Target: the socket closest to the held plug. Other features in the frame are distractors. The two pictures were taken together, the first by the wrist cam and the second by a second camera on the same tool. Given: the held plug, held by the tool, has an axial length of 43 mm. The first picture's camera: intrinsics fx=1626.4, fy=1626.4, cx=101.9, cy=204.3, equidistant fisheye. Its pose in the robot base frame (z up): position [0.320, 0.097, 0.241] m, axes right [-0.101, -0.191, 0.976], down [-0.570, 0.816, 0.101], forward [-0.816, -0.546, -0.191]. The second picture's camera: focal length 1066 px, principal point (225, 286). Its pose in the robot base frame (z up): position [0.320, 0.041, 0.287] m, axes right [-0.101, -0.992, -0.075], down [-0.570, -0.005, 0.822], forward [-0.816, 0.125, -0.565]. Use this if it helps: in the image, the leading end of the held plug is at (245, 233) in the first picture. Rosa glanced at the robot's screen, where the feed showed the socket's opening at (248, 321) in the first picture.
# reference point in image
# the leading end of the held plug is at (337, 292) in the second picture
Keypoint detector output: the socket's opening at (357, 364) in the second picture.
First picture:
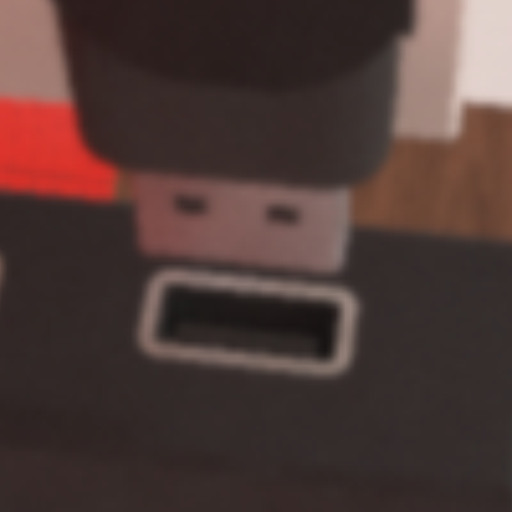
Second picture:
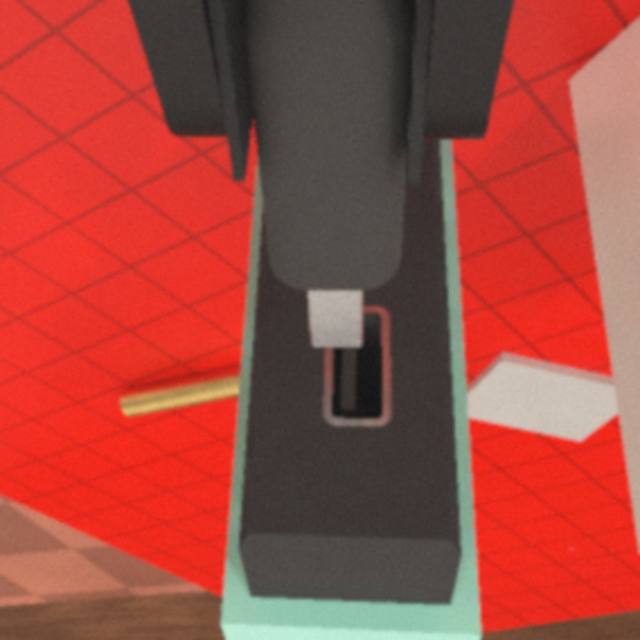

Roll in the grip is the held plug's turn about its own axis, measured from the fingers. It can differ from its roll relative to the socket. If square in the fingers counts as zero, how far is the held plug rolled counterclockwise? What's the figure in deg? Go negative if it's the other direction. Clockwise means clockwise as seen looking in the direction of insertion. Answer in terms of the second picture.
2

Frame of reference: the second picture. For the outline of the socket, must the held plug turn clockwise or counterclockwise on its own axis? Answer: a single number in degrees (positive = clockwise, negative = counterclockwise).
0

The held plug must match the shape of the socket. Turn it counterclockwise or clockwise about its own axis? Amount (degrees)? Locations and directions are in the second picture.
0°

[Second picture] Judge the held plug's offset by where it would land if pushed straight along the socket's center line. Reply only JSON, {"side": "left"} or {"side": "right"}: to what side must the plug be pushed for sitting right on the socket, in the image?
{"side": "right"}

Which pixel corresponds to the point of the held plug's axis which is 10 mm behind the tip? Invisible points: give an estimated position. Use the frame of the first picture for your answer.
(239, 132)

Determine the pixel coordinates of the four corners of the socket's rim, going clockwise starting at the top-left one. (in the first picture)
(163, 280), (344, 300), (336, 365), (150, 343)

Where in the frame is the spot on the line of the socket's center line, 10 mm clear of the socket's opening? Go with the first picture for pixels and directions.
(244, 240)

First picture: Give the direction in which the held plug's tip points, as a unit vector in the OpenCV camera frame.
[0.10, 0.57, 0.82]

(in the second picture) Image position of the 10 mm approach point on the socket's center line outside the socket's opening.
(357, 310)

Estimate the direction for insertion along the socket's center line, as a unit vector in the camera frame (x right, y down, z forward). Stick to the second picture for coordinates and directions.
[0.10, 0.57, 0.82]

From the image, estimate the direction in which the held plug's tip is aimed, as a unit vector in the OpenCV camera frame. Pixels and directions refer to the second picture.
[0.10, 0.57, 0.82]

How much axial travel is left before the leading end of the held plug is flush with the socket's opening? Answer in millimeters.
13.6 mm

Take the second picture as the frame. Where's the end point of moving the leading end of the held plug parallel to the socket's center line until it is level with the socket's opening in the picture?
(339, 367)

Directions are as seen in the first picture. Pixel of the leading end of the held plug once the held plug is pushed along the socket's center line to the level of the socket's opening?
(250, 345)
